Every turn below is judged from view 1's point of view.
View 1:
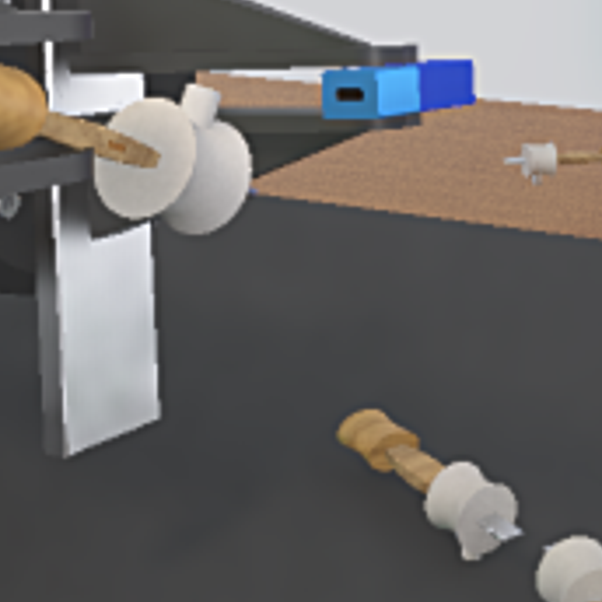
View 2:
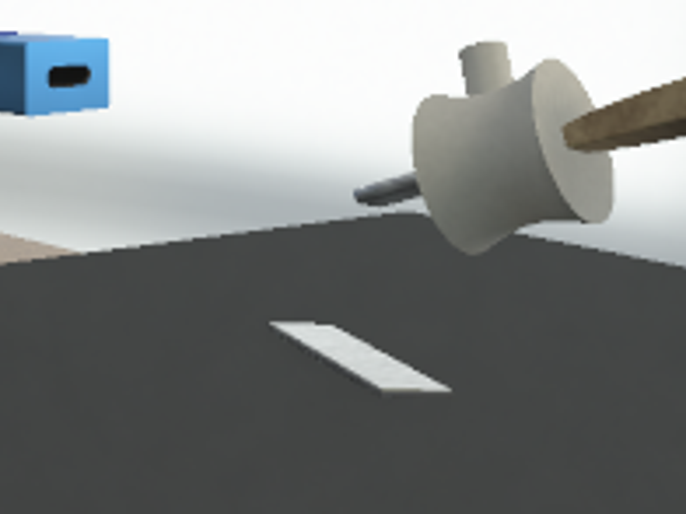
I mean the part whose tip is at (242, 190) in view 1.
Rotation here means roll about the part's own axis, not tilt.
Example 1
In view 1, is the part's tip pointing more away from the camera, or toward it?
away
